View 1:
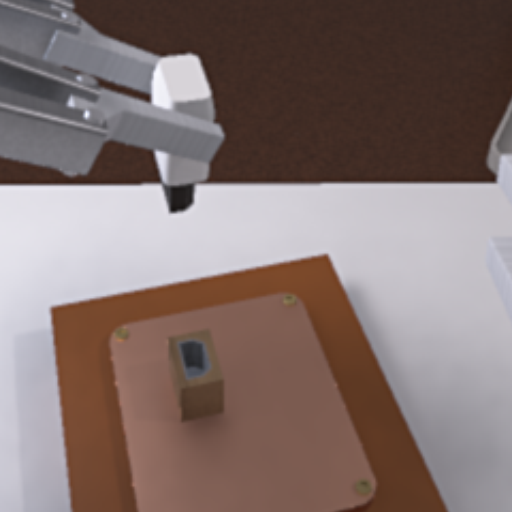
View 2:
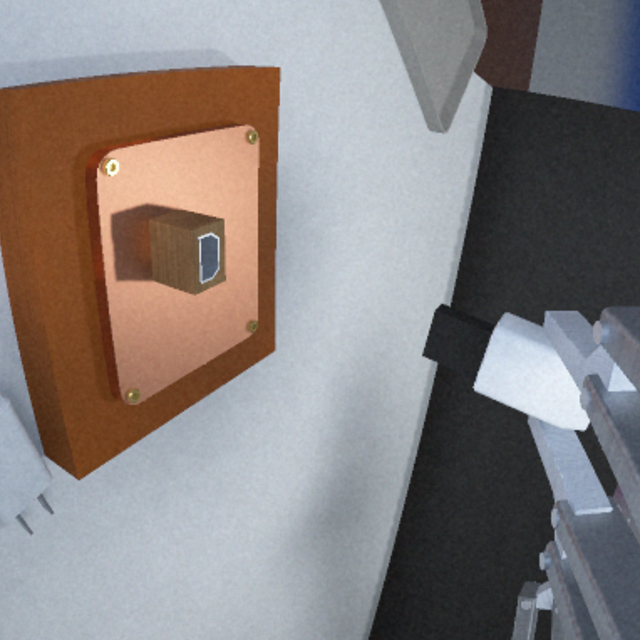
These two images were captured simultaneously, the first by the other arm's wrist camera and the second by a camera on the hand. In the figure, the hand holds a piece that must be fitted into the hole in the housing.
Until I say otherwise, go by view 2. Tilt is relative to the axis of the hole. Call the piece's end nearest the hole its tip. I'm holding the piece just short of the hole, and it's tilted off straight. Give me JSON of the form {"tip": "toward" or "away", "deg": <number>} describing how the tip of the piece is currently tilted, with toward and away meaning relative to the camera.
{"tip": "toward", "deg": 6}

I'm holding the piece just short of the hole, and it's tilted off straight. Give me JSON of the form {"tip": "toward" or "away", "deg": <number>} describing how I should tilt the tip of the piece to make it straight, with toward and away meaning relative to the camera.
{"tip": "away", "deg": 6}

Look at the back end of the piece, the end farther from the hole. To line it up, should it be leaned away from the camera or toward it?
Toward it

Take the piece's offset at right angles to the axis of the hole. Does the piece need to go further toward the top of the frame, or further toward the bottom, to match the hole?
Further toward the top

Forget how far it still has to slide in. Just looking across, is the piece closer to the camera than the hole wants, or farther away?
closer

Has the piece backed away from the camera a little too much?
No

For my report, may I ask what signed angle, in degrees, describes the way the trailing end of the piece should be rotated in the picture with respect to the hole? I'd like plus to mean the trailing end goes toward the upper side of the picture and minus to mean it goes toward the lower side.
+6°
